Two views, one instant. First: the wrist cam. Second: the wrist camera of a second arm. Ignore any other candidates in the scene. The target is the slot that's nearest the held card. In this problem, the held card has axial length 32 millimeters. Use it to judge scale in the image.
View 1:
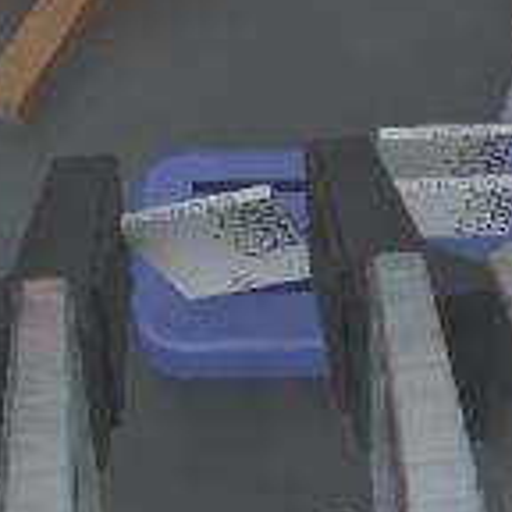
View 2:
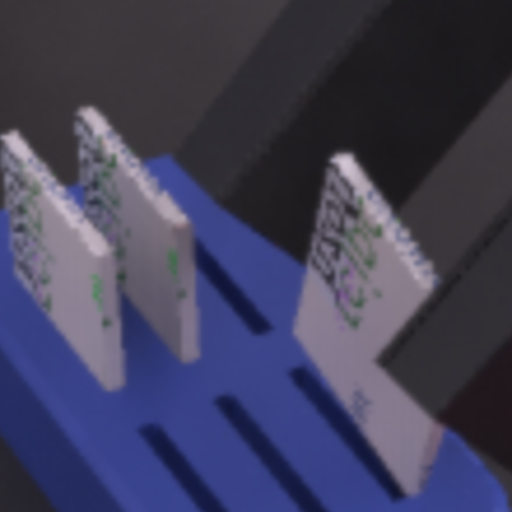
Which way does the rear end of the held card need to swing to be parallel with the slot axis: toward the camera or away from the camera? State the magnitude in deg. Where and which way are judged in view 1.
0 degrees
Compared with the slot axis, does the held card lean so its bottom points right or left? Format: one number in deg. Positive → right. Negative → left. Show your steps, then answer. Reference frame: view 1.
Bottom at [256, 282]
30 mm back along its center line: [195, 212]
If it were straight, that would be at [256, 208]
The difference has a component of 60.8 px left
At about 6.85 px/mm, that's 60.8 / 6.85 = 8.9 mm
Its rear end leans asin(8.9 / 30) = 17° that way, so its bottom points right
So: 17
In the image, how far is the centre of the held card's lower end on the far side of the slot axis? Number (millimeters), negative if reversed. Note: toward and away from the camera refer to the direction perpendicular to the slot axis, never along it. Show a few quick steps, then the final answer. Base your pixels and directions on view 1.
View 1: bottom at [256, 282], slot at [262, 286]
View 2: bottom at [358, 411], slot at [348, 431]
Let g be the gap along the axis, d the offset away from view 1's camera, and s the offset to the right in view 1
s ≈ -1.1 mm
In view 1 it looks 0.7 mm out along the axis: 0.35 g + 0.94 d + 0.01 s = 0.7
In view 2 it looks 2.2 mm out along the axis: 0.74 g - 0.32 d + 0.6 s = 2.2
Solving: g = 3.6 mm, d = -0.6 mm
So: -0.6
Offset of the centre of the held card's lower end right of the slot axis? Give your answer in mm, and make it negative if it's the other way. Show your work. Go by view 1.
Bottom at [256, 282], slot at [262, 286]
Gap along the axis ≈ 3.6 mm
Pushed straight in, it lands at [256, 289]
Its miss has a component of 6.5 px left
Scale that way ≈ 5.86 px/mm
Offset = 6.5 / 5.86 = 1.1 mm
So: -1.1
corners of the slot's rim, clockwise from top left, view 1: [191, 280], [333, 277], [334, 291], [191, 294]
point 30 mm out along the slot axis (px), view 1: [263, 214]
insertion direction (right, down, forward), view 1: [0.02, 0.57, 0.82]
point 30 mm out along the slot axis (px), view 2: [347, 217]
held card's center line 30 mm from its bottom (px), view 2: [400, 253]
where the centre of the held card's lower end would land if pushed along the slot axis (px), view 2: [358, 436]
